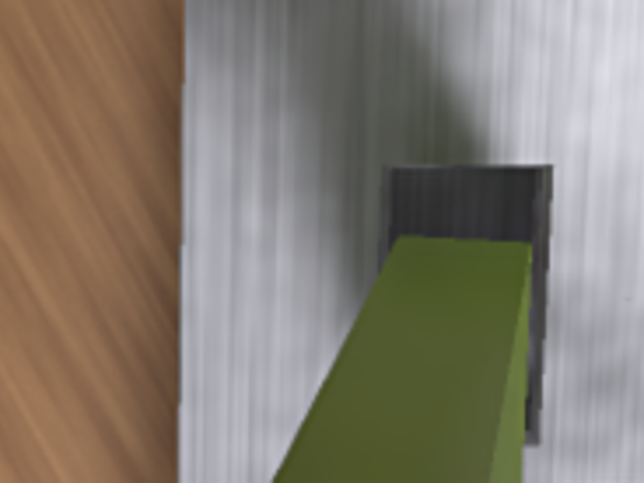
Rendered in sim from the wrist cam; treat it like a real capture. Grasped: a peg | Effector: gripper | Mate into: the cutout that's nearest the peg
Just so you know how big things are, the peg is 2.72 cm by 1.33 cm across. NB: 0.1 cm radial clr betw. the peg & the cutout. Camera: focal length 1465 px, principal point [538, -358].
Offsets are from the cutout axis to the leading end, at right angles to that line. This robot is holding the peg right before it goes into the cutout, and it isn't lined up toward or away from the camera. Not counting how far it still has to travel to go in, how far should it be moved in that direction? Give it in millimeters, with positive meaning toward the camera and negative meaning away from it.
+4.9 mm
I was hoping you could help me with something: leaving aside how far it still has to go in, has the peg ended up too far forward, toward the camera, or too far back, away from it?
back
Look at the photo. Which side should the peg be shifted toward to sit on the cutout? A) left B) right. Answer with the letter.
B
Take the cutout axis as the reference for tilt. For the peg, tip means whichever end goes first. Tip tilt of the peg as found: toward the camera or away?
As found, the tip is tilted 17° away from the camera.
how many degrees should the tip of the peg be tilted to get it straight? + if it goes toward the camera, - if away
+17°
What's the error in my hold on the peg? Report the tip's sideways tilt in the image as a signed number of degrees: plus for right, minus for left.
7°
